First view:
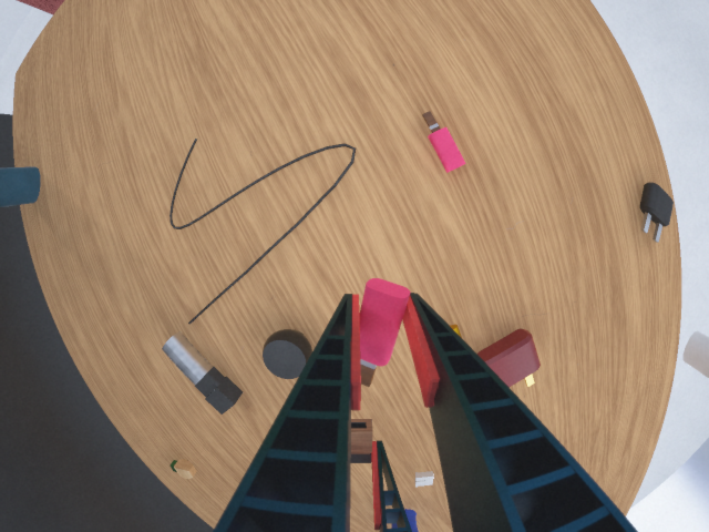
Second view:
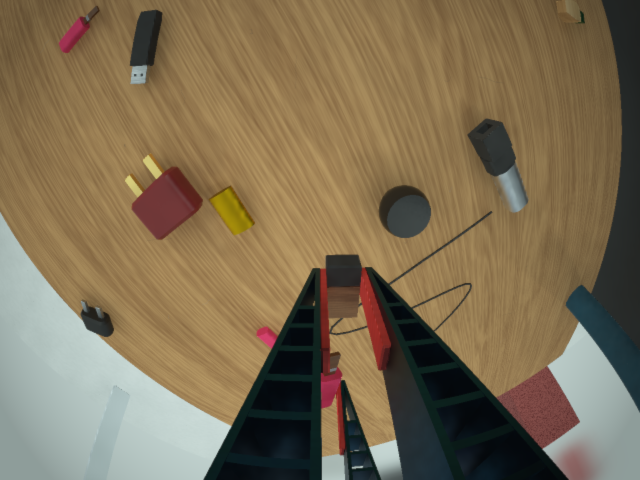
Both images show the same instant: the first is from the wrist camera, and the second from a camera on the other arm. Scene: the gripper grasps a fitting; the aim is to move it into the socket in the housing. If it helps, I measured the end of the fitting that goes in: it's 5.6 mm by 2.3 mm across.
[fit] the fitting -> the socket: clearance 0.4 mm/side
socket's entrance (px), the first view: [358, 425]
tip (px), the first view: [363, 382]
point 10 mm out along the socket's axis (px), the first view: [358, 409]
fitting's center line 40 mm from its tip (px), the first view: [388, 288]
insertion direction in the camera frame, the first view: [0.01, 0.96, 0.28]
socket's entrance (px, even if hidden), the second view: [340, 311]
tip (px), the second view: [334, 354]
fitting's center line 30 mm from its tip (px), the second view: [323, 391]
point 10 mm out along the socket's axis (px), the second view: [340, 328]
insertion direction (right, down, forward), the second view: [-0.01, -0.90, -0.44]
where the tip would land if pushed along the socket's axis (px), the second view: [336, 313]
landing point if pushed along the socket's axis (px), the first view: [362, 427]
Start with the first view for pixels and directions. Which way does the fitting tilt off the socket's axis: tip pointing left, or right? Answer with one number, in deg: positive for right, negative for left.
-10
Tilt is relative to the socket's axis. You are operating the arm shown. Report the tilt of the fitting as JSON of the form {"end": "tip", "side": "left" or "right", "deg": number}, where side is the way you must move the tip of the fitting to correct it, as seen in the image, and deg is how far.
{"end": "tip", "side": "right", "deg": 10}
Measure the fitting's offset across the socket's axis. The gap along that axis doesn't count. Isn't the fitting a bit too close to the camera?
Yes
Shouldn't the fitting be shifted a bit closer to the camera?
No
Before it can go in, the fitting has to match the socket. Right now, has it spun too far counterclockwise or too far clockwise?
clockwise
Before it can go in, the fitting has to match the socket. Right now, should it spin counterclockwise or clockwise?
counterclockwise
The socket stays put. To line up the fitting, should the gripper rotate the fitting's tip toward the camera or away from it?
Rotate the tip 6° toward the camera.
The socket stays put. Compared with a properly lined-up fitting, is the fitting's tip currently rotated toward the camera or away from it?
The tip is rotated 6° away from the camera.
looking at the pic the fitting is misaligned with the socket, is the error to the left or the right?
to the right
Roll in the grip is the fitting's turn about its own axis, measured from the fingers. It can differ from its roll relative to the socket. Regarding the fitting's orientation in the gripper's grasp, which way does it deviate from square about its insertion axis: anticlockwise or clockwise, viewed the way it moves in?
Clockwise
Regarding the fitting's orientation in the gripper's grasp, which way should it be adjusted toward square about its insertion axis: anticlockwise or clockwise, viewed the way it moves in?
Anticlockwise
